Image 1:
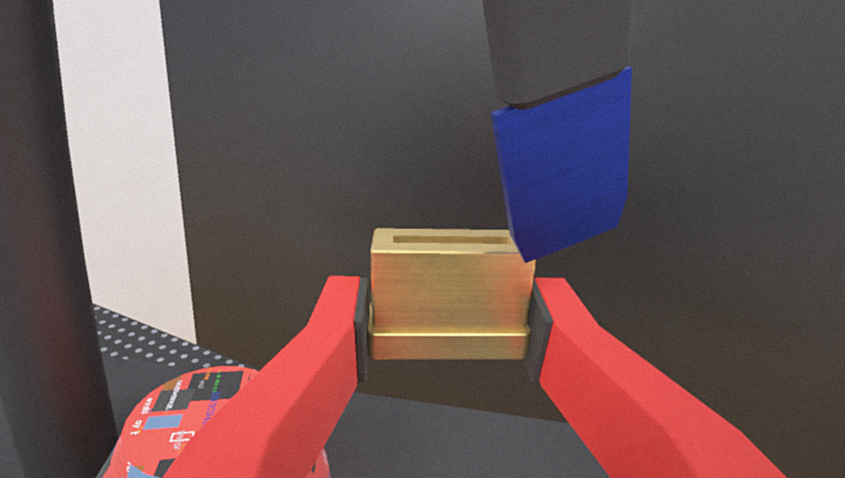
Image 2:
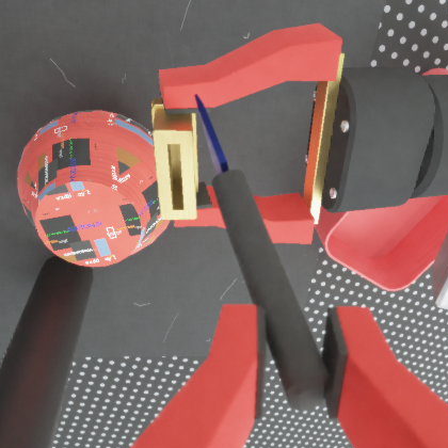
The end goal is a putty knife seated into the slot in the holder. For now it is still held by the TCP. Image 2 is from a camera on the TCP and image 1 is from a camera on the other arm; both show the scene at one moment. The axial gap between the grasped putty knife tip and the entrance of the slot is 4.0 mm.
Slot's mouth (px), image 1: [451, 239]
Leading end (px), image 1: [570, 243]
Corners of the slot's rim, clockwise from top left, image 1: [393, 235], [507, 236], [512, 244], [392, 242]
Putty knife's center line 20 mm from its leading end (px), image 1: [566, 168]
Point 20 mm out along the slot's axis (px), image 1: [456, 163]
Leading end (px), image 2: [202, 120]
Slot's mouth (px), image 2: [176, 178]
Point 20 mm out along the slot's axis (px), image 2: [175, 205]
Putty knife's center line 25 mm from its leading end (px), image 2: [221, 167]
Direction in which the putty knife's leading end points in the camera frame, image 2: [-0.34, -0.79, 0.50]
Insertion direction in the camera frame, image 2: [-0.17, -0.63, 0.76]
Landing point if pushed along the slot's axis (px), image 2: [202, 116]
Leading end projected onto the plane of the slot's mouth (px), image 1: [567, 259]
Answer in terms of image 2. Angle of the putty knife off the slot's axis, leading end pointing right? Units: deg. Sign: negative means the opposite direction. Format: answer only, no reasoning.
-12
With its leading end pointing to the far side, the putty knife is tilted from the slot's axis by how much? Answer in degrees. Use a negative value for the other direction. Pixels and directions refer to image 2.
-16
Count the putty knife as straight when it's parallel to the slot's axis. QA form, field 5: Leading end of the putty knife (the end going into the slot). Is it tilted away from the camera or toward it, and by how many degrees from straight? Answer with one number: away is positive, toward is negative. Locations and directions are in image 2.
-16°
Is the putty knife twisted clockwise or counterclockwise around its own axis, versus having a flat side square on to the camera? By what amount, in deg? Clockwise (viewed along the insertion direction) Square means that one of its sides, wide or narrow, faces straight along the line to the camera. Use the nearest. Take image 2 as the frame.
5° clockwise
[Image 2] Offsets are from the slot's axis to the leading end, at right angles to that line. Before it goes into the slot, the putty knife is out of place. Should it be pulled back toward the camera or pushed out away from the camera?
Pushed out
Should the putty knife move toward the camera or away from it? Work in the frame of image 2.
away
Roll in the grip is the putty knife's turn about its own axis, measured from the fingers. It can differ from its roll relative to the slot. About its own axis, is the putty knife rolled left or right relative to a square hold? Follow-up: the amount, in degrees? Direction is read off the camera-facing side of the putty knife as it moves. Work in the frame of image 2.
8° left
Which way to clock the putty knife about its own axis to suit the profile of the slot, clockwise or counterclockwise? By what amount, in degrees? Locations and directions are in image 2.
13° clockwise
